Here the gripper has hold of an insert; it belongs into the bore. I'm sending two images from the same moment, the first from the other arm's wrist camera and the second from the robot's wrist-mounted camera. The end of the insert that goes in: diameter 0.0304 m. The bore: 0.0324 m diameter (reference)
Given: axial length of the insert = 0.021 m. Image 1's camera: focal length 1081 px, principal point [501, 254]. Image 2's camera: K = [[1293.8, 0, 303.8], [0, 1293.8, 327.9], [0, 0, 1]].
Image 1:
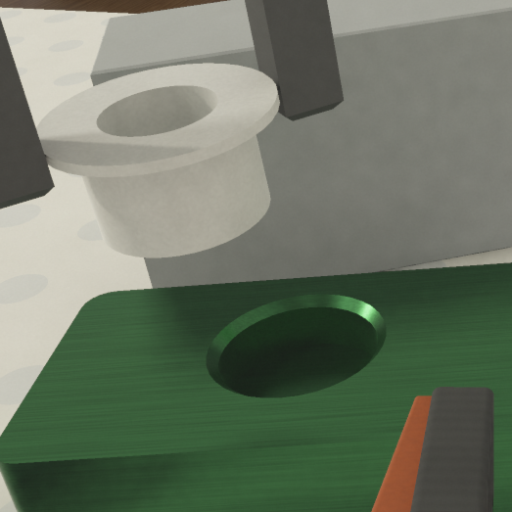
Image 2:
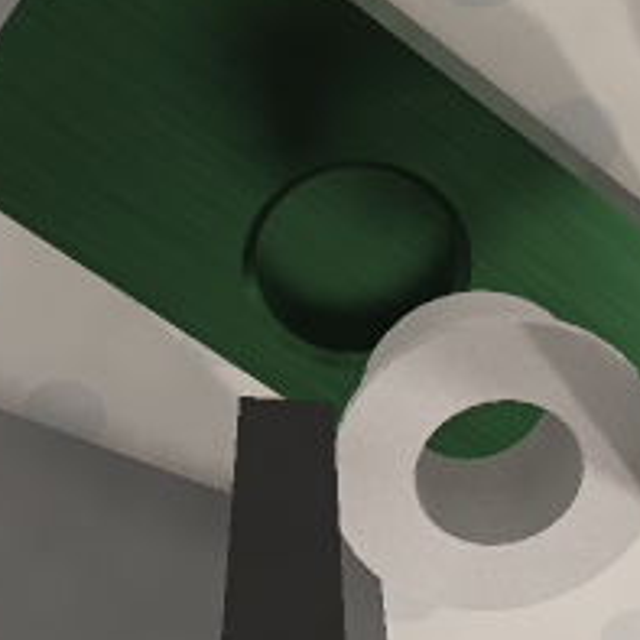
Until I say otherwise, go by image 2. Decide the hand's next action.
Move the insert 13.2 mm left and 5.6 mm toward the camera. Then slide it straight in.
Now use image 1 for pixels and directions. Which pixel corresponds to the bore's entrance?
[296, 342]
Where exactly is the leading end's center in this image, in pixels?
[186, 212]
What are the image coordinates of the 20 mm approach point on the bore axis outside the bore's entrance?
[278, 257]
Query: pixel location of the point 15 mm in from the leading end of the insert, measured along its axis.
[166, 138]
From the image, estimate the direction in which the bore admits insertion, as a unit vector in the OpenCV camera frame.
[0.09, 0.86, 0.50]
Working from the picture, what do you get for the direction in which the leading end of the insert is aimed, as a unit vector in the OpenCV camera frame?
[0.09, 0.84, 0.53]
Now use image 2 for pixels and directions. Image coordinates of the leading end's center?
[472, 393]
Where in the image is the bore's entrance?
[356, 269]
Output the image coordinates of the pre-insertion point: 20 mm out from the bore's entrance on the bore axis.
[363, 327]
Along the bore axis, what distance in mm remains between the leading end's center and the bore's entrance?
34.2 mm
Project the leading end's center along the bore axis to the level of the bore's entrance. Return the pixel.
[445, 284]
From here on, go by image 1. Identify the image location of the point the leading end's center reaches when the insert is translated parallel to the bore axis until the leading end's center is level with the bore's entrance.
[227, 365]
